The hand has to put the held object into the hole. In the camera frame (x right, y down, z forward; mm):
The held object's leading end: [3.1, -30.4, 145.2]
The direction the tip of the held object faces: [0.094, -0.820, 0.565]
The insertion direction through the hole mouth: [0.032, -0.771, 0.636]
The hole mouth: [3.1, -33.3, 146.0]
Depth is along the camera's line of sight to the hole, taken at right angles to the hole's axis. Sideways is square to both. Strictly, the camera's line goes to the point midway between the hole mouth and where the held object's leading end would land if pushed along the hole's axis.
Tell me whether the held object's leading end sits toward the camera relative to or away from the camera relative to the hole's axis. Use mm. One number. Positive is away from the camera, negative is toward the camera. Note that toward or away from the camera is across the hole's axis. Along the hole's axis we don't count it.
1
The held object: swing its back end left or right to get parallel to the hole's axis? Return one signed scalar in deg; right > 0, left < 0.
3
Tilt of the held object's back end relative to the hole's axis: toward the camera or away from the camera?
away
